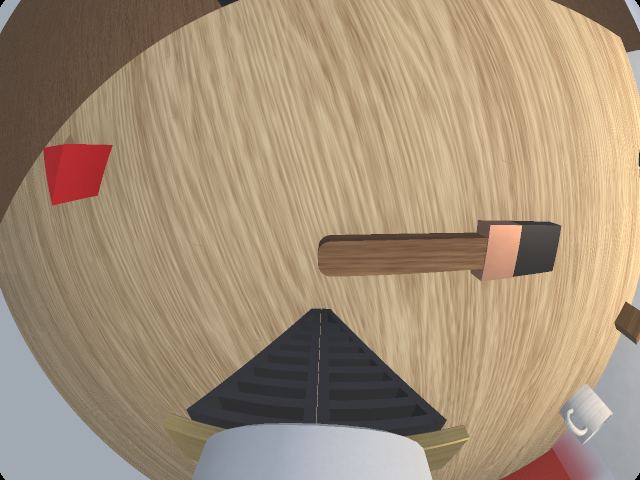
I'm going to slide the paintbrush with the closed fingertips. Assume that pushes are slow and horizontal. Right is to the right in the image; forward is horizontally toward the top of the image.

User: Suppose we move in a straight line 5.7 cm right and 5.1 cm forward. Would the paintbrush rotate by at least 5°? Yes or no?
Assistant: Yes

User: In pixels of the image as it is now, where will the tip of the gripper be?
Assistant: (430, 229)

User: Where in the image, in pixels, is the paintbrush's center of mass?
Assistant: (478, 250)
